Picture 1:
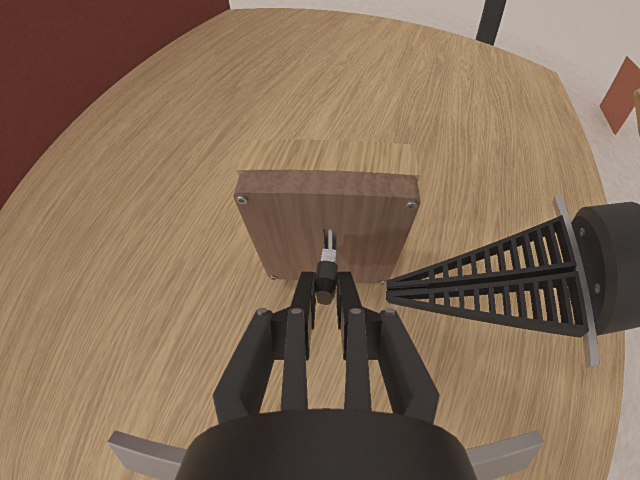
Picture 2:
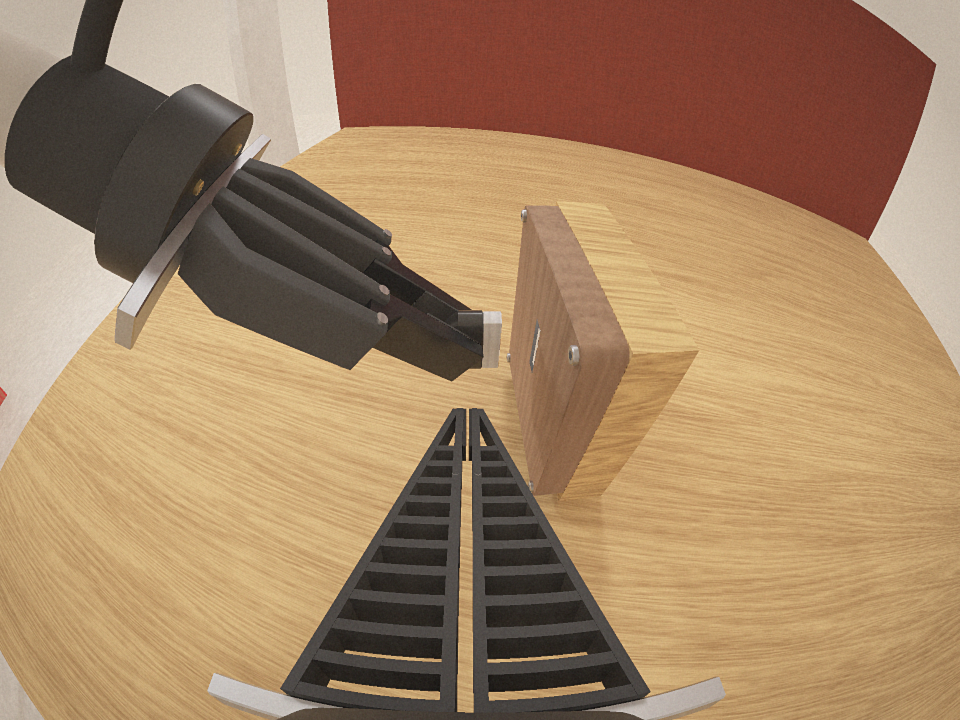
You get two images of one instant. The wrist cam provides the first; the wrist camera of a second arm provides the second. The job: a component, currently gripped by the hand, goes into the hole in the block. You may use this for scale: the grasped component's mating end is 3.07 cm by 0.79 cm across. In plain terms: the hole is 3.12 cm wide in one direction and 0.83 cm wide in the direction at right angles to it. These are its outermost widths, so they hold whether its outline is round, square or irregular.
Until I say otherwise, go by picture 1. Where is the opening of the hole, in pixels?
(330, 241)
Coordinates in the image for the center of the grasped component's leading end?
(329, 260)
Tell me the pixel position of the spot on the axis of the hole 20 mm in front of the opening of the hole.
(328, 268)
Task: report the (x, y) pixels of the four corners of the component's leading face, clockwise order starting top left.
(322, 248), (336, 249), (334, 271), (323, 270)
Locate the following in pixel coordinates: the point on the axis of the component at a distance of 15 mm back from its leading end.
(326, 282)
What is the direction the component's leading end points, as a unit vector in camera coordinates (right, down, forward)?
[0.13, -0.86, 0.49]
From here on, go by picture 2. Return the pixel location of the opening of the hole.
(534, 347)
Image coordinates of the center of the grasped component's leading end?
(499, 340)
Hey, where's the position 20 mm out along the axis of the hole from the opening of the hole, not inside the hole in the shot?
(493, 349)
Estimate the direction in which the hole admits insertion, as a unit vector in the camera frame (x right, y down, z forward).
[1.00, -0.05, 0.07]
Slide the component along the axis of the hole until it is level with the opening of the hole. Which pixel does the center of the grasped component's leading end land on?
(536, 339)
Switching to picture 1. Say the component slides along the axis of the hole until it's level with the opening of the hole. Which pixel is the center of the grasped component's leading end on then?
(330, 237)
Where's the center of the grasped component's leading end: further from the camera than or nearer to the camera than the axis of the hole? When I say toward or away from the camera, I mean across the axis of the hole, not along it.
Nearer
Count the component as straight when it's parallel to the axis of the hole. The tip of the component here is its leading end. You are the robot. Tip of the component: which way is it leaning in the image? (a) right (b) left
a
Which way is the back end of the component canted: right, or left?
It's canted left.
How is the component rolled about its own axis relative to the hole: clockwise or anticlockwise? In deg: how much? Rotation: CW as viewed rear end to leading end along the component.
1° clockwise
